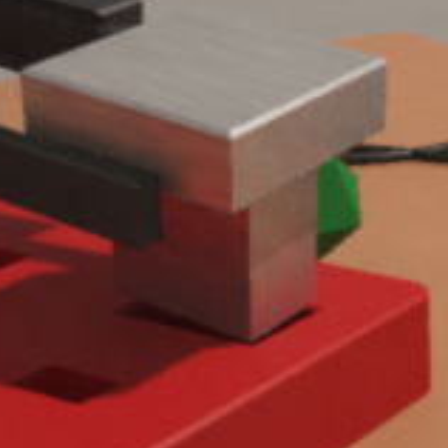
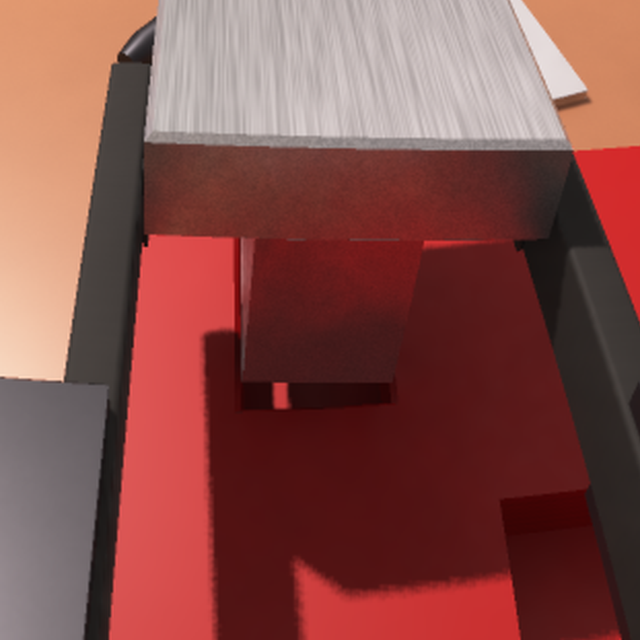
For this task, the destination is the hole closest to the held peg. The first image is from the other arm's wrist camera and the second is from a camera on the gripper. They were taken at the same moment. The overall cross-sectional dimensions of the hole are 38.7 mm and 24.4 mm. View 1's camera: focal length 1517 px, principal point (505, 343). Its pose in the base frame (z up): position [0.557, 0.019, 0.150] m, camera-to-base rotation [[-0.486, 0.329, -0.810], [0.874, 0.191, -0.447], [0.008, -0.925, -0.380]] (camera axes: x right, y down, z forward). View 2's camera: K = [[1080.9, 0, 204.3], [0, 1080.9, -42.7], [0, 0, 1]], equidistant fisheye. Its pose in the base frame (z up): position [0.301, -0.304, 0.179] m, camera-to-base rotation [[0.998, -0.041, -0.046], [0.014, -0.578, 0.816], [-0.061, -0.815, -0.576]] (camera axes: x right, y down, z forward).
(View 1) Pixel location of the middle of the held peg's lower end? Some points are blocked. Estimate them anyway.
(215, 295)
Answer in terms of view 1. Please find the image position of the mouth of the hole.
(217, 309)
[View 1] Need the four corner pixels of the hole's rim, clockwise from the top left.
(114, 311), (185, 279), (318, 308), (251, 344)
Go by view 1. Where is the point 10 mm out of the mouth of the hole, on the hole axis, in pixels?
(214, 267)
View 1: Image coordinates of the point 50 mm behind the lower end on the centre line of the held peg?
(209, 83)
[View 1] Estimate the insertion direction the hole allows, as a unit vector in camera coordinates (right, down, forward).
[-0.01, 0.92, 0.38]
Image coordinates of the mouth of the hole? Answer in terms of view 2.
(310, 309)
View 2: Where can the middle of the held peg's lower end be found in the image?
(311, 297)
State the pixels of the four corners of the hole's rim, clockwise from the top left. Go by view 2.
(239, 227), (371, 222), (392, 399), (240, 406)
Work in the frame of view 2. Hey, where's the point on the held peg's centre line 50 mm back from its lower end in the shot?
(342, 52)
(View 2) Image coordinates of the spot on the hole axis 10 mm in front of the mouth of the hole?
(311, 274)
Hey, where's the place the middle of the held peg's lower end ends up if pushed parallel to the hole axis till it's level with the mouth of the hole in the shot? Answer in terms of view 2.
(310, 309)
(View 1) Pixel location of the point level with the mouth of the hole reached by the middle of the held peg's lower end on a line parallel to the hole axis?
(216, 309)
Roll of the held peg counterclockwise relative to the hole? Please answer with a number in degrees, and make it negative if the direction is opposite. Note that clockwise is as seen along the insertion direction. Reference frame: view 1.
0
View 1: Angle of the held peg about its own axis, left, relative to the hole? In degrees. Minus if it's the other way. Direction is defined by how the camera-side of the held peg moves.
0
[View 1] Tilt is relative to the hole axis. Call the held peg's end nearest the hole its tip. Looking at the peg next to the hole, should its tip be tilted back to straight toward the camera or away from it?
Its tip should be tilted back toward the camera.
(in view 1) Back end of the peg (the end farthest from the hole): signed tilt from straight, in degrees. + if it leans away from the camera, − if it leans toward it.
-9°
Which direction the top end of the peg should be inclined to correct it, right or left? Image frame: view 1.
It should be inclined to the left.
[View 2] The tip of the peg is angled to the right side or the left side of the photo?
It is angled to the left side.
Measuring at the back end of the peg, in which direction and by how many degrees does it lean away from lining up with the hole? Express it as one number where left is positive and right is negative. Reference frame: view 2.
-5°
